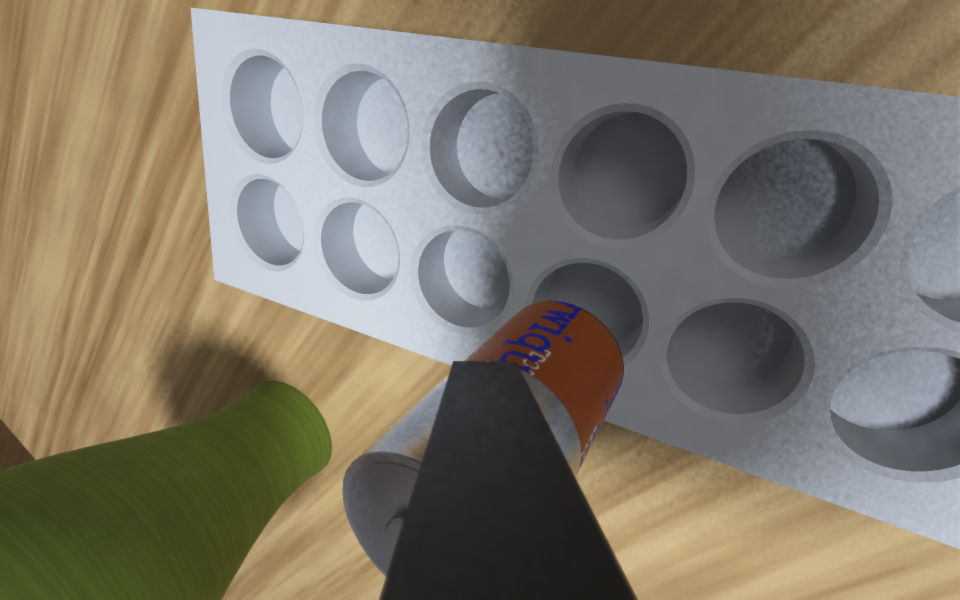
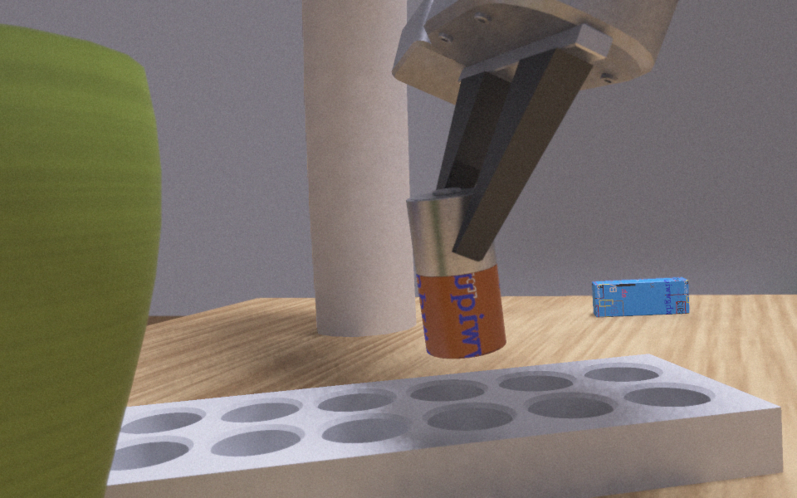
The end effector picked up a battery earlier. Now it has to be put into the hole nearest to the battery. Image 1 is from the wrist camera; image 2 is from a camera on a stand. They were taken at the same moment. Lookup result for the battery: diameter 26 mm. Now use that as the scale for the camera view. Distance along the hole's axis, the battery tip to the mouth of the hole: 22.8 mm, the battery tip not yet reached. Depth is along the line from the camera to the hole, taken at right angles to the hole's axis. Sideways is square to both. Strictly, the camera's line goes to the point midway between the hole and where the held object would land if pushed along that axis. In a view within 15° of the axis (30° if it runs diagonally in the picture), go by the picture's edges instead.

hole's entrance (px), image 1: [583, 318]
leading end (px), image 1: [560, 358]
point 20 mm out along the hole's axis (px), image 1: [563, 351]
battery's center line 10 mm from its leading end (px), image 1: [542, 382]
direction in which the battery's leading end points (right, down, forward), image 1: [0.48, -0.36, 0.80]
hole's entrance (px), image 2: [469, 415]
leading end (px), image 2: [466, 346]
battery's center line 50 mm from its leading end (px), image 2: [446, 193]
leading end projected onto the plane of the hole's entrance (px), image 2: [470, 415]
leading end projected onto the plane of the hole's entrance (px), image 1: [584, 319]

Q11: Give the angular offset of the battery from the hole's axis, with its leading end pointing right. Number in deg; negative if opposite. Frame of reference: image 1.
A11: 3

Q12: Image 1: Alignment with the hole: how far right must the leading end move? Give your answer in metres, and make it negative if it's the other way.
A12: -0.0004

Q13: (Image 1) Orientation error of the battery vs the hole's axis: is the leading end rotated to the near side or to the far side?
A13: near side

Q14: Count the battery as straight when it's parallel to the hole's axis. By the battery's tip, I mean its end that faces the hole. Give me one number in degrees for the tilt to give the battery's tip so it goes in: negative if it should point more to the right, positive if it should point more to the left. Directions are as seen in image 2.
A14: +4°

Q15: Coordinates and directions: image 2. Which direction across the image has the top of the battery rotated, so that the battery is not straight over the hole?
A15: Left
